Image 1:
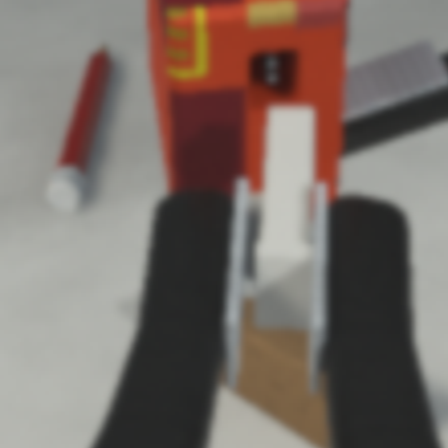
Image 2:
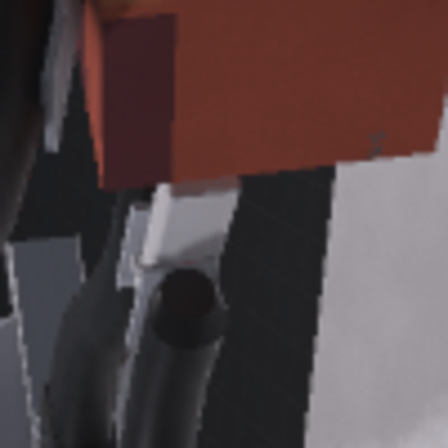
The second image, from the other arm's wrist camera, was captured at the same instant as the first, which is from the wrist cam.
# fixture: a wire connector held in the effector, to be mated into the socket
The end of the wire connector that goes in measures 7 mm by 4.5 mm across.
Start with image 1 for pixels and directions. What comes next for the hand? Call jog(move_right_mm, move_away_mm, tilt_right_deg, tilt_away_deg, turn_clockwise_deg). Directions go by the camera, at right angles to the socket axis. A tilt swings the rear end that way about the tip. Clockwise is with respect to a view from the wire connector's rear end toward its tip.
jog(-0.3, -1.5, 10, 6, -1)
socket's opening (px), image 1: (273, 80)
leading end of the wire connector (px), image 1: (290, 134)
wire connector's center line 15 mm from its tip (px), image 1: (286, 230)
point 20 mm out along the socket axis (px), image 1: (305, 211)
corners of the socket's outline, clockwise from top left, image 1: (248, 52), (300, 47), (298, 107), (248, 111)
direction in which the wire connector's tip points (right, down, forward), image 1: [0.11, -0.64, 0.76]
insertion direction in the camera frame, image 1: [-0.07, -0.68, 0.73]
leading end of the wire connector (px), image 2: (202, 173)
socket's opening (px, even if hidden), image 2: (188, 122)
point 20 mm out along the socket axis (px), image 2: (183, 249)
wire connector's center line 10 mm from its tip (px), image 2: (189, 220)
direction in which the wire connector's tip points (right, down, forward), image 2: [0.07, -0.56, -0.82]
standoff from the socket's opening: 7.1 mm
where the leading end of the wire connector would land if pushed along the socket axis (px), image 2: (204, 126)
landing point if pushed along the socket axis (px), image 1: (279, 90)
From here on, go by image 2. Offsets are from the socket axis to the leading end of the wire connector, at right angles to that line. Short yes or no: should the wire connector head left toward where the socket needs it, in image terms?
Yes
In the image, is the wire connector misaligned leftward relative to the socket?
No
